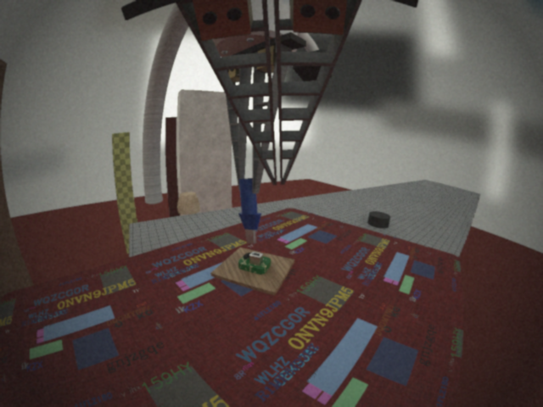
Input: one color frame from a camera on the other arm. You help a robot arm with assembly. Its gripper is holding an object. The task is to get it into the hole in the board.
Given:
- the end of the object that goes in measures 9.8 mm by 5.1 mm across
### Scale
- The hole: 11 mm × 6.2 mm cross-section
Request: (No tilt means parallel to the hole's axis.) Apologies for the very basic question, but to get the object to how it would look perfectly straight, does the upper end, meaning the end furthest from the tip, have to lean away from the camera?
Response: No

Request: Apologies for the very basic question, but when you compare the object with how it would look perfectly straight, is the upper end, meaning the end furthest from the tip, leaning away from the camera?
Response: Yes

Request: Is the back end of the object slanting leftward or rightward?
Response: It slants leftward.

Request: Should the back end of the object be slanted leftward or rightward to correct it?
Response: It should be slanted rightward.

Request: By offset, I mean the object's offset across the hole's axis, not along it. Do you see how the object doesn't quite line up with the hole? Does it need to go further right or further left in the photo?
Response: It needs to go further right.

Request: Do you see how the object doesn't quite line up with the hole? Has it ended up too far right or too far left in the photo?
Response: It's ended up too far left.

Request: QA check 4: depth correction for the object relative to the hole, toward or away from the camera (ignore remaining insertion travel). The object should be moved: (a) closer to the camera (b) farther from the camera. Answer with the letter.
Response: b

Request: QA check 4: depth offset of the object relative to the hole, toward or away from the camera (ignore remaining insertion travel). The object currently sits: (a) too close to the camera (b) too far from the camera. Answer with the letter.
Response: a
